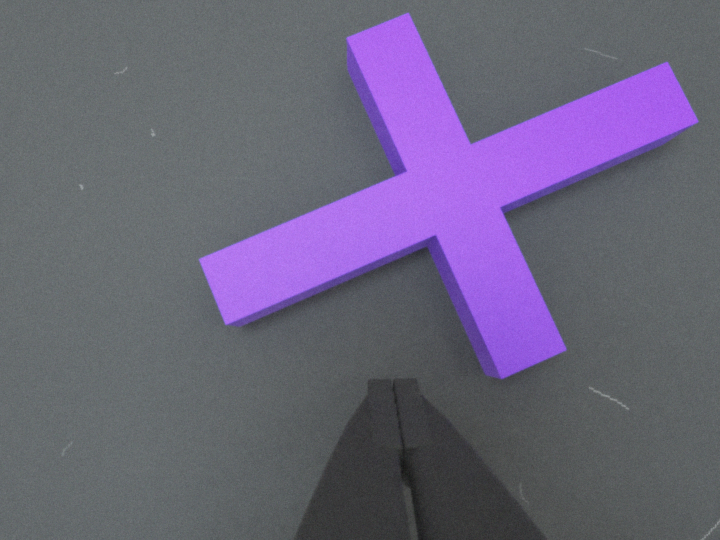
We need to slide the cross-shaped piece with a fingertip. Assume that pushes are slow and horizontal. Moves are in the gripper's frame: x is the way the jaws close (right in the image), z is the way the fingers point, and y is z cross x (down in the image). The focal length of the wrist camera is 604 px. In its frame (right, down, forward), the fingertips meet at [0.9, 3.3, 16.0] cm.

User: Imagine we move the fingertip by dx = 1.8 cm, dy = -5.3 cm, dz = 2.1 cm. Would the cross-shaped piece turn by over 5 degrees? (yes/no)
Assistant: no

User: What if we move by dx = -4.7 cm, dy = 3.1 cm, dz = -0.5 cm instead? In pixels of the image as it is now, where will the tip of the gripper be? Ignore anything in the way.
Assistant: [219, 513]
